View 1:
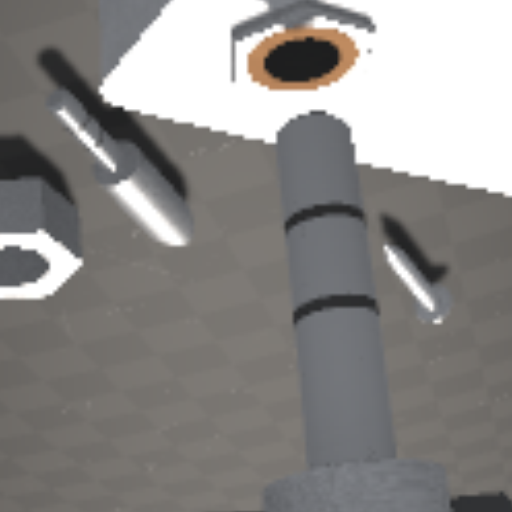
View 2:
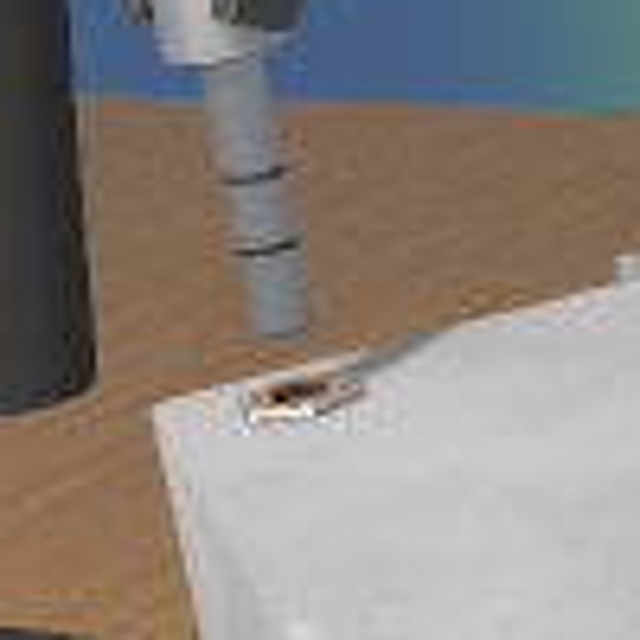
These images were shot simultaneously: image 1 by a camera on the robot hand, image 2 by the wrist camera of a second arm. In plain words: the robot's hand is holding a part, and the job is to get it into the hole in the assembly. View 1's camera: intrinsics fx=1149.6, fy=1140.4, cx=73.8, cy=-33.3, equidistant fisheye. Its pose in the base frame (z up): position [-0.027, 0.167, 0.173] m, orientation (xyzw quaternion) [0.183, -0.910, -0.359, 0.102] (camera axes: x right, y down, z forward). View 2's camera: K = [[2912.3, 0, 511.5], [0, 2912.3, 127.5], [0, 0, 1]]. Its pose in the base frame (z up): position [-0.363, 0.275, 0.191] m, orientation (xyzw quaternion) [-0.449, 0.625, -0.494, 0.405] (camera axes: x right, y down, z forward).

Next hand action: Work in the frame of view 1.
It's lined up and straight, so push it straight in.
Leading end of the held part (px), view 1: (311, 125)
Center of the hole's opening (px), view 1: (302, 60)
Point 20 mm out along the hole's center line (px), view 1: (331, 275)
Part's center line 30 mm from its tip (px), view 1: (354, 484)
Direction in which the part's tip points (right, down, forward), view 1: [0.00, -0.77, 0.64]
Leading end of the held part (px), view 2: (286, 331)
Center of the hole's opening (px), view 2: (299, 391)
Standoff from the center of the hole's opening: 6.5 mm
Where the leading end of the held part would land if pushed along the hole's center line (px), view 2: (298, 391)
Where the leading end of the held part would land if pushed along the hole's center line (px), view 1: (302, 60)
